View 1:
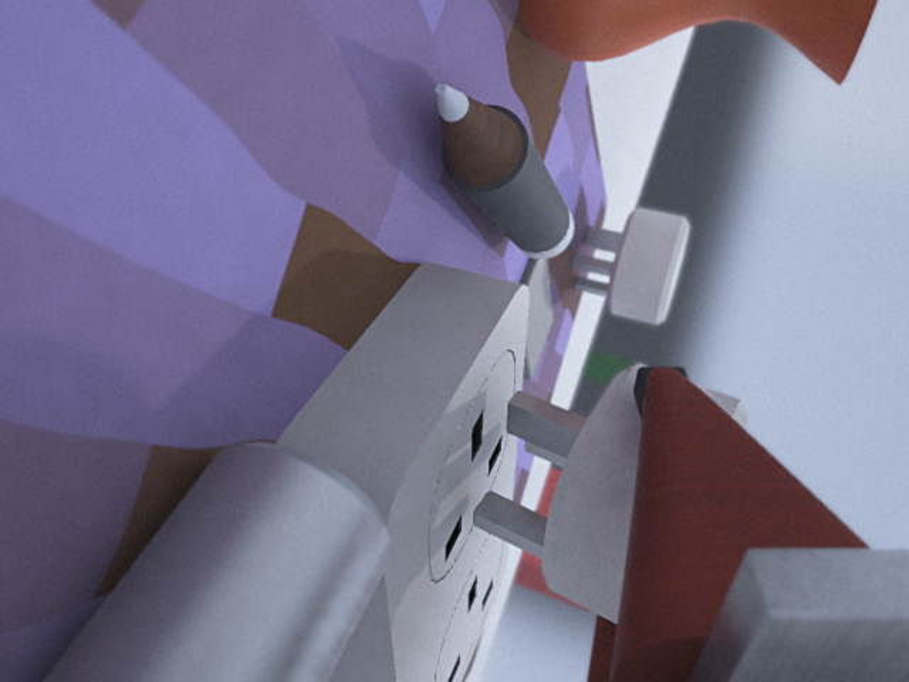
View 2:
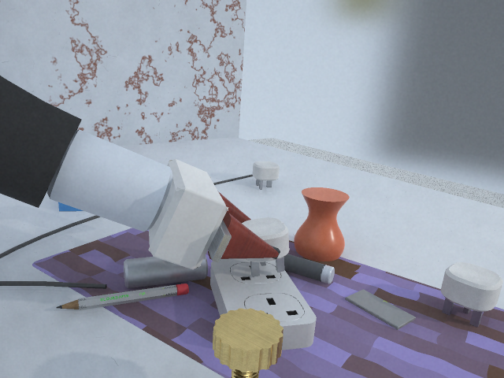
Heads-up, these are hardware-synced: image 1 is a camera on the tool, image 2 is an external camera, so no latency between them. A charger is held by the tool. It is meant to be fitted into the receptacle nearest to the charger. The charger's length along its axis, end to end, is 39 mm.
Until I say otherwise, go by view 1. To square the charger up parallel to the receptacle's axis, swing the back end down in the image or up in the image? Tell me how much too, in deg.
6 degrees up
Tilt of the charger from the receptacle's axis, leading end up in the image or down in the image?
Up
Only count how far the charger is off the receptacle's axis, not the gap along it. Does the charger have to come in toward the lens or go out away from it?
in
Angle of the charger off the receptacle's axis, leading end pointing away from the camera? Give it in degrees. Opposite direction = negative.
5
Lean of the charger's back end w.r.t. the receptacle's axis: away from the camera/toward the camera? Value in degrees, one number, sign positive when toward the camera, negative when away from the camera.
5
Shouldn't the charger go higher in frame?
No
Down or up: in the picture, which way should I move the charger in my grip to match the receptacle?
down
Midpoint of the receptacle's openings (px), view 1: (476, 463)
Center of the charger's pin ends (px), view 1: (508, 437)
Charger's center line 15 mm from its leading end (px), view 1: (579, 468)
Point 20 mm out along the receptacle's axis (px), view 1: (578, 497)
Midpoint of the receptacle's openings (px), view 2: (255, 272)
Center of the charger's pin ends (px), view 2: (265, 268)
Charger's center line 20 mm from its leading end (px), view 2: (263, 247)
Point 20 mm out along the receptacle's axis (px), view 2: (257, 251)
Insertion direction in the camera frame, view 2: [-0.06, 0.95, 0.30]
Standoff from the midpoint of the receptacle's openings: 0.0034 m
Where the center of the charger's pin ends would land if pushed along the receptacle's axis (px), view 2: (264, 271)
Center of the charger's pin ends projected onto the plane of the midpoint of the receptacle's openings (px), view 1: (492, 432)
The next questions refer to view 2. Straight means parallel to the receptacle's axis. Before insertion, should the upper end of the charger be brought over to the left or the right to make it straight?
right
